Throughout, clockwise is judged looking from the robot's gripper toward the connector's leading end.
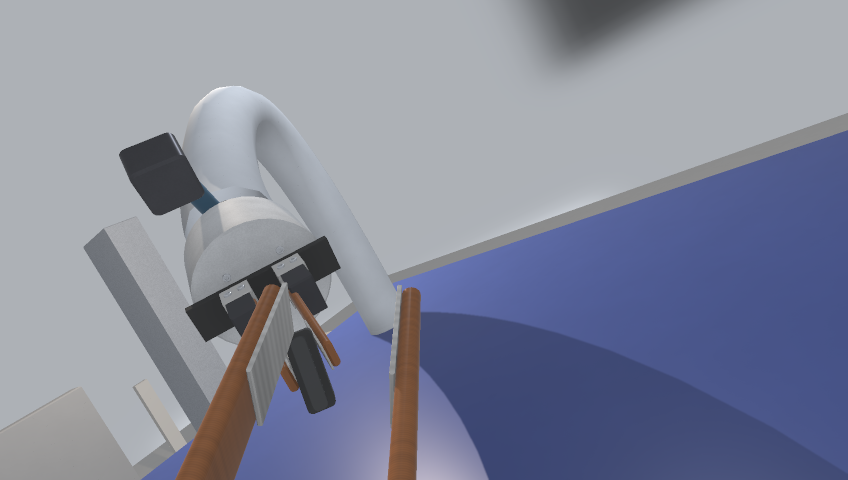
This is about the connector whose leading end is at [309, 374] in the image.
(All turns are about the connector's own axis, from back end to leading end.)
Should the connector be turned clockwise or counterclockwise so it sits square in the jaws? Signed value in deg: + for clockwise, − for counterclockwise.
8.8
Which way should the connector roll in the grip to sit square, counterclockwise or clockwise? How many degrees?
8.8° clockwise
